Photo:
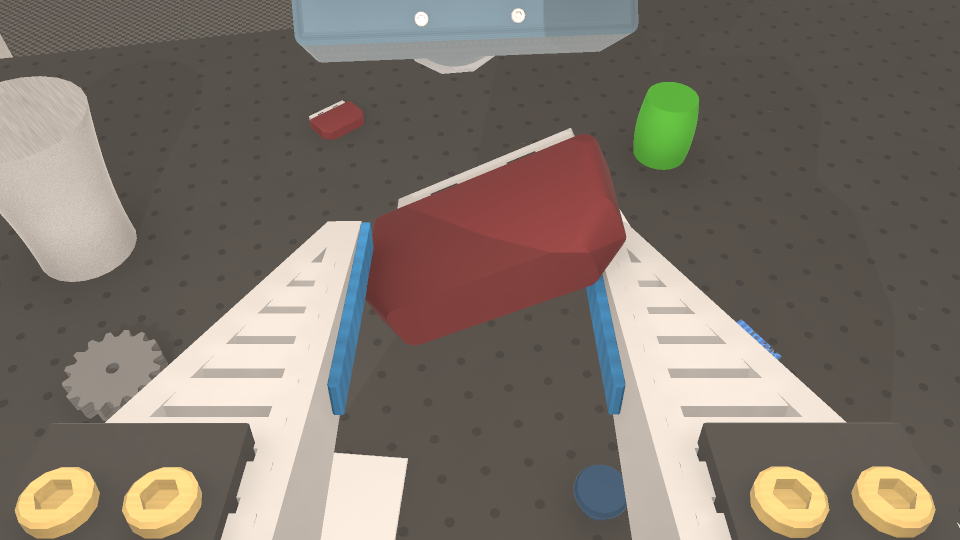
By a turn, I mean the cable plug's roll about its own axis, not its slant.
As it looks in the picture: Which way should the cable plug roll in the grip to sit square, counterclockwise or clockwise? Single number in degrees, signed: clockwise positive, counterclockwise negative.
26
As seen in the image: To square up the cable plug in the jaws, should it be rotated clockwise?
Yes
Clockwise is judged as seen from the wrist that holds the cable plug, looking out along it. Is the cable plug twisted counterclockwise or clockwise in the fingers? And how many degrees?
26° counterclockwise
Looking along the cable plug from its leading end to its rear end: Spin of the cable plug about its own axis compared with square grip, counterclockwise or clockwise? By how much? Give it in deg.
26° clockwise
